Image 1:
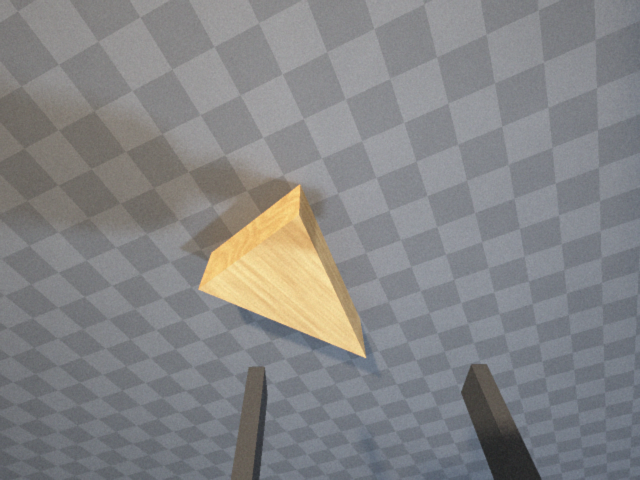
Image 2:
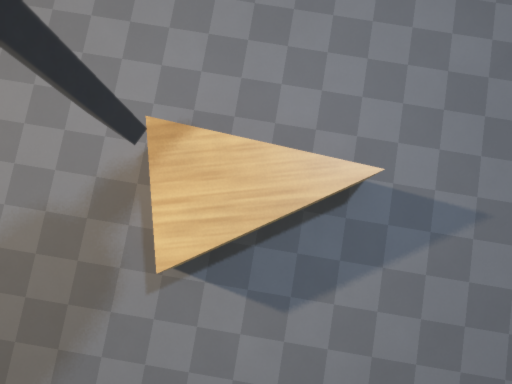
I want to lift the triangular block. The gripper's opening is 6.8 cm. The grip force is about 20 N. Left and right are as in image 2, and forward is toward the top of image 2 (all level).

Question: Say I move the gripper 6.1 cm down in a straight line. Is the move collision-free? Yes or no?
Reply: Yes
